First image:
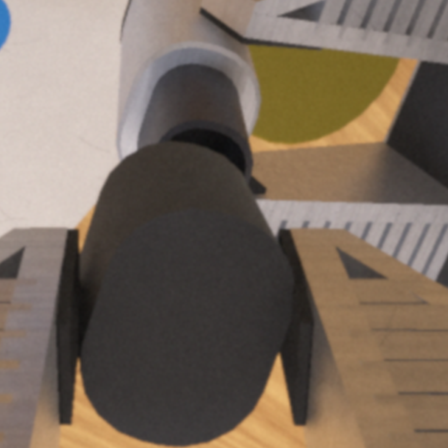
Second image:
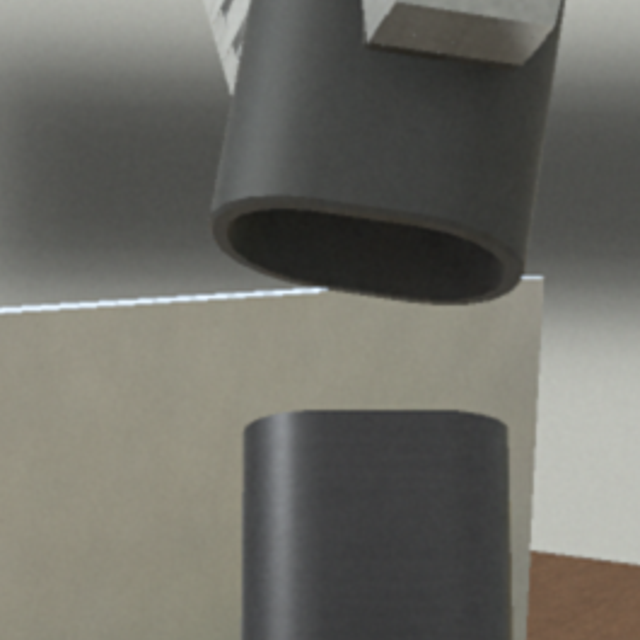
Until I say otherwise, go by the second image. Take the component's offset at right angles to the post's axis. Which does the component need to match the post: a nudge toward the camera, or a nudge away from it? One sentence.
It needs a nudge toward the camera.
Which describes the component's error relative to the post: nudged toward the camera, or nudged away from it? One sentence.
It's nudged away from the camera.
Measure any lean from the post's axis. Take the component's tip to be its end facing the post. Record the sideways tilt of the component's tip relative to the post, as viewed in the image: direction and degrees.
Left, 9°
